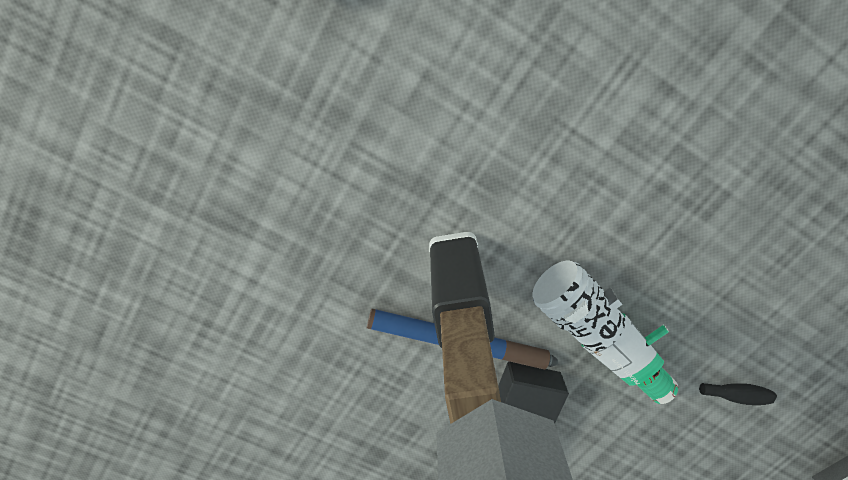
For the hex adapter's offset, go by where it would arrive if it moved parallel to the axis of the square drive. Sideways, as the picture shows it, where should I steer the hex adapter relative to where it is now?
Further left
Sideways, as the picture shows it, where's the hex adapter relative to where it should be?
Too far right
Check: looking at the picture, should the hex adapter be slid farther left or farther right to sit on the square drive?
Farther left
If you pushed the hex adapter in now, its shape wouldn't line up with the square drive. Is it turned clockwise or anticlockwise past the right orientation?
It's turned clockwise past it.
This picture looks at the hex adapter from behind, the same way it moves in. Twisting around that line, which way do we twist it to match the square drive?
Counterclockwise.
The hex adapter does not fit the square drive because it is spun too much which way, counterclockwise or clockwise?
clockwise
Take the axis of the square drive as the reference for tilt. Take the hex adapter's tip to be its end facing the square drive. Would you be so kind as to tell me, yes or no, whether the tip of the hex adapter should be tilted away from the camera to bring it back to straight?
No
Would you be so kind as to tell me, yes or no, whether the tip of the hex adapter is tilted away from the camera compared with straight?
Yes
